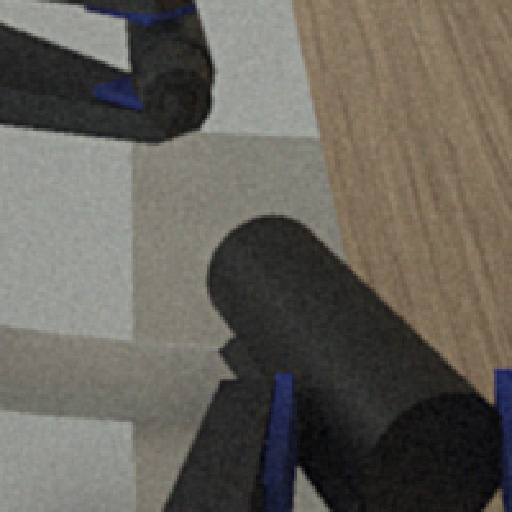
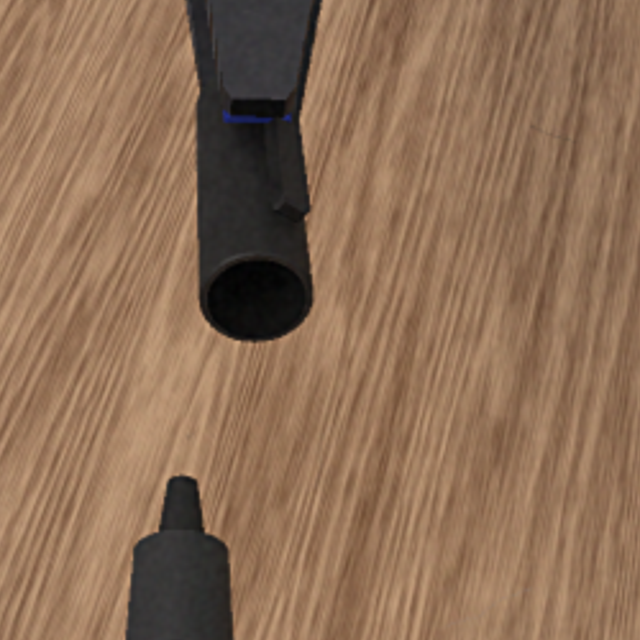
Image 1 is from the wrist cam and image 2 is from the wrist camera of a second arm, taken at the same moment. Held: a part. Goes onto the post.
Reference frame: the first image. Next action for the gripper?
Swing the part's rear end 13° left, pivoting on its leading end. Move the part 5.5 mm left and 9.3 mm toward the camera. Then slide it straight on.
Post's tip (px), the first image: (181, 121)
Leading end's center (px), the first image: (264, 271)
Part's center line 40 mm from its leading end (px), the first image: (418, 445)
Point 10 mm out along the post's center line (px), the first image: (186, 147)
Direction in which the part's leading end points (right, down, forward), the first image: [-0.41, -0.25, 0.88]
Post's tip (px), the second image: (182, 483)
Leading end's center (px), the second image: (256, 299)
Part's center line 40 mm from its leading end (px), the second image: (244, 124)
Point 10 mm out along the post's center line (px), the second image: (184, 404)
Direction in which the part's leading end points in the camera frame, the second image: [0.00, 0.69, -0.72]
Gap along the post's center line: 30.1 mm
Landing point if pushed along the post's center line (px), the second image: (260, 517)
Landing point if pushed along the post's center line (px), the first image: (237, 175)
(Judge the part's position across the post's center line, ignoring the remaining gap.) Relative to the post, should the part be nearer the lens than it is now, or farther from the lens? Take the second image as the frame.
Nearer
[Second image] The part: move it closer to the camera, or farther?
Closer
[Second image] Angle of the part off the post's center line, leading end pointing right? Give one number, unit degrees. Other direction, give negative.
1
